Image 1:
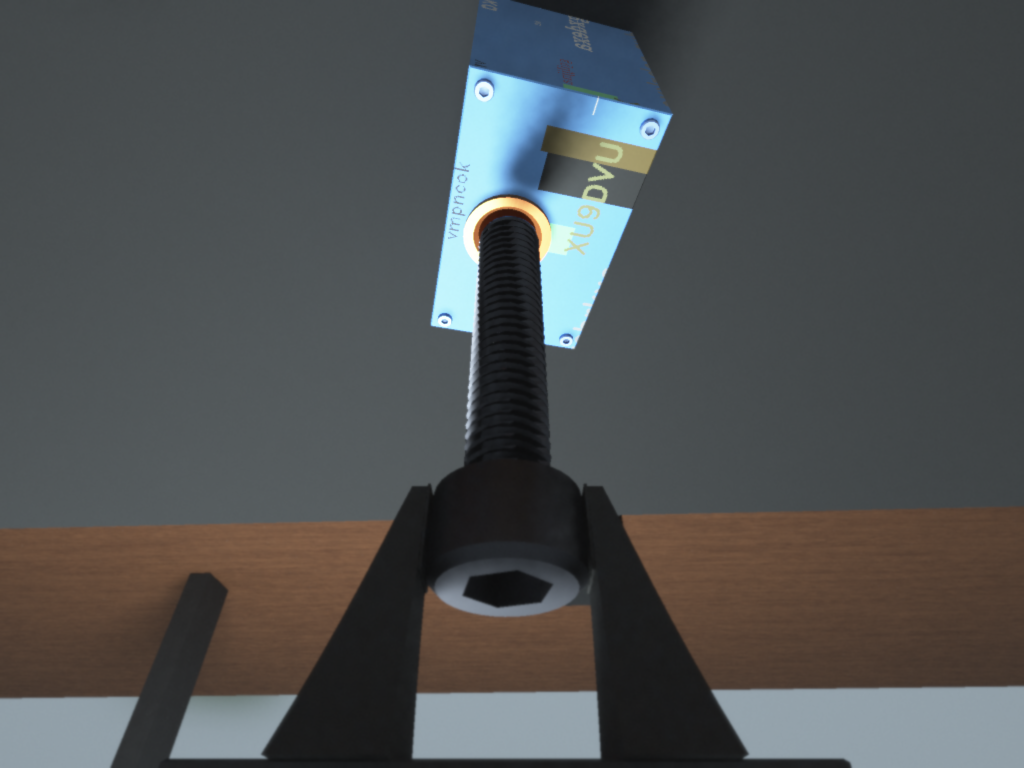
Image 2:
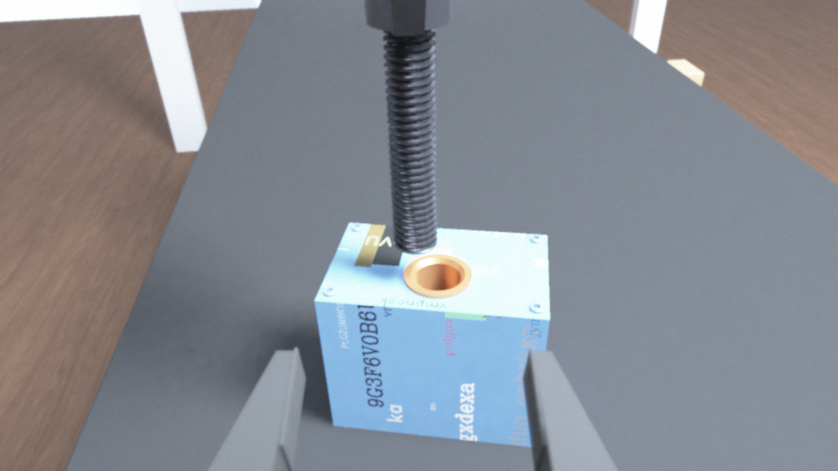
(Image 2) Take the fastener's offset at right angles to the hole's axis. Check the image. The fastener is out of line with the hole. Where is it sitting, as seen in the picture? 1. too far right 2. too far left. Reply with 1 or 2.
2

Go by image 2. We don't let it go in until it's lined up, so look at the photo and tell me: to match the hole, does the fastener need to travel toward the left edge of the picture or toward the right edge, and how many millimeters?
Toward the right edge, 9.8 mm

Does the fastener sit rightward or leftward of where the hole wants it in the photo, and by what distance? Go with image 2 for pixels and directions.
Leftward, 9.8 mm
